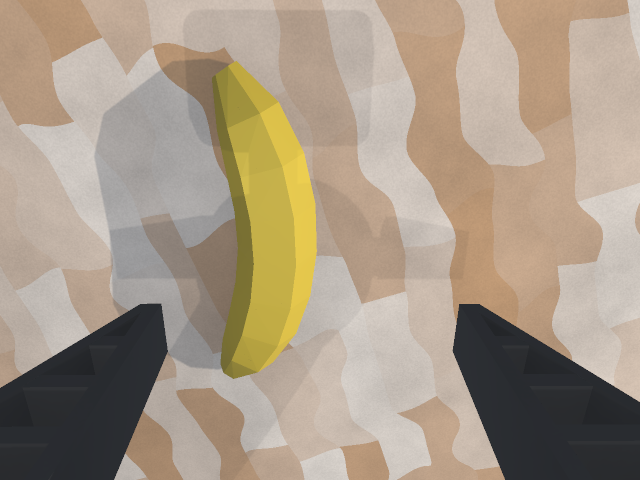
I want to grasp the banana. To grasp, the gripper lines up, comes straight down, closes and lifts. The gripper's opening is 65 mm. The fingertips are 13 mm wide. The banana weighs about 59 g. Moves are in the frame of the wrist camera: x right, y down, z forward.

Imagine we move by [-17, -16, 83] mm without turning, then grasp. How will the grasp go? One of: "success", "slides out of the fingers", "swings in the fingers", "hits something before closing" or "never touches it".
success
